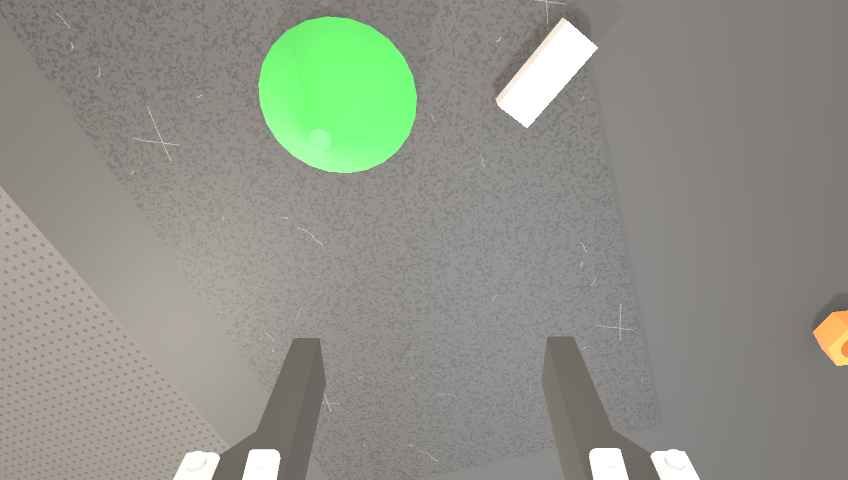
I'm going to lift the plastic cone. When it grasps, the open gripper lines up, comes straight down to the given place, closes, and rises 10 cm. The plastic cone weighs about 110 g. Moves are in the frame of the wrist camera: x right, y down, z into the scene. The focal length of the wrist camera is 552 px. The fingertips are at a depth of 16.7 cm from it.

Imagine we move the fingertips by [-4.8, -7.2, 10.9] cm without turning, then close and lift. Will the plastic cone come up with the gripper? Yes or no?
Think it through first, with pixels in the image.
Open fingertips: [266, 169] and [400, 167]
Their height above the table: 3.4 cm
Way in: clear.
The fingers overlap it by 0.8 cm from their tips.
They meet a corner or a slope.
That's too steep for friction to hold.
Answer: No

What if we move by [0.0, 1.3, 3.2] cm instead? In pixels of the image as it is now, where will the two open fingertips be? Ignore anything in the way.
[339, 376] and [524, 375]

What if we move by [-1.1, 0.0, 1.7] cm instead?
[300, 351] and [500, 350]

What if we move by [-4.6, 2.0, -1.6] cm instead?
[147, 447] and [390, 446]

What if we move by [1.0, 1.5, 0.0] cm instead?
[356, 411] and [577, 410]

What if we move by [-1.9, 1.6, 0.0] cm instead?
[261, 415] and [482, 414]

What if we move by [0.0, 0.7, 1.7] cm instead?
[332, 370] and [532, 369]

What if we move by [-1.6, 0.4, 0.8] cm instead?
[278, 369] and [488, 368]
